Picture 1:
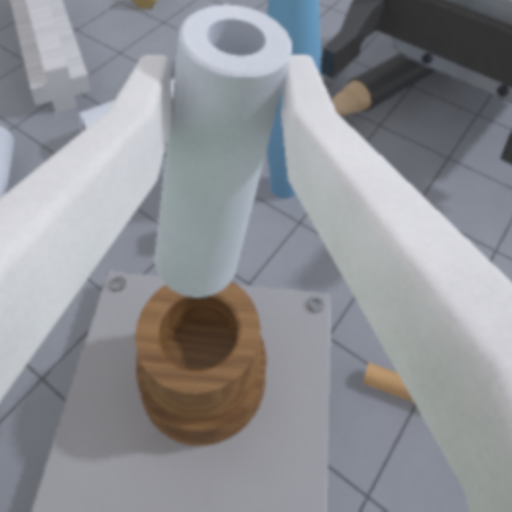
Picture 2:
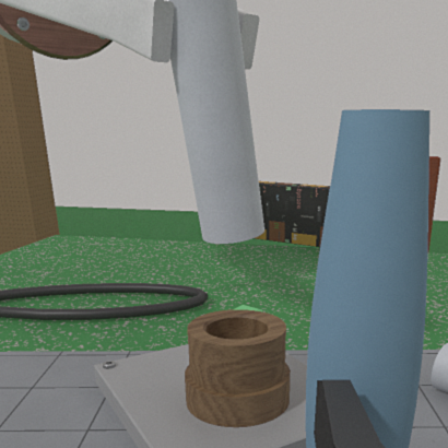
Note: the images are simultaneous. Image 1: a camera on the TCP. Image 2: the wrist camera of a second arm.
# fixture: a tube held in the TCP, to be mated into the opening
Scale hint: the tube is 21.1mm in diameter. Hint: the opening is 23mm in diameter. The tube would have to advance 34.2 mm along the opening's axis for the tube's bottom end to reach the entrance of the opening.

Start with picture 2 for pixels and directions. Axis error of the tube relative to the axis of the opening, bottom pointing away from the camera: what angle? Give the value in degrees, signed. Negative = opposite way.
5
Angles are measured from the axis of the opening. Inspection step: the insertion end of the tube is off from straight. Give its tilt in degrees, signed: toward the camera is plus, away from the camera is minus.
-5°
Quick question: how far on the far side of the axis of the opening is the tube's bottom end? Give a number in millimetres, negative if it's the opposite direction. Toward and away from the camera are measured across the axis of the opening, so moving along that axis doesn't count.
-1.2
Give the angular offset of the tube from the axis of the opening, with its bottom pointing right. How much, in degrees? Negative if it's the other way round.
7
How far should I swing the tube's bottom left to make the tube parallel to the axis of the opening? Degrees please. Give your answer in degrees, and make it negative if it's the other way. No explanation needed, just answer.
7
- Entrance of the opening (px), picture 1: (198, 329)
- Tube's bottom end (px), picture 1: (196, 259)
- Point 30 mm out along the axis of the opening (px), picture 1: (192, 270)
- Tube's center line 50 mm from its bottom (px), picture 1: (220, 122)
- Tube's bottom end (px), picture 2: (233, 233)
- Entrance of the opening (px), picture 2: (237, 326)
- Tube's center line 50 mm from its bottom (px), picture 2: (208, 68)
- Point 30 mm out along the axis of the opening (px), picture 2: (235, 245)
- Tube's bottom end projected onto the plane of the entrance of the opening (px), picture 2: (235, 327)
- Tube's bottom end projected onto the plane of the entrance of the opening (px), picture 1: (202, 327)
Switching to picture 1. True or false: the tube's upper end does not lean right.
false
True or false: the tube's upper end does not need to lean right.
true
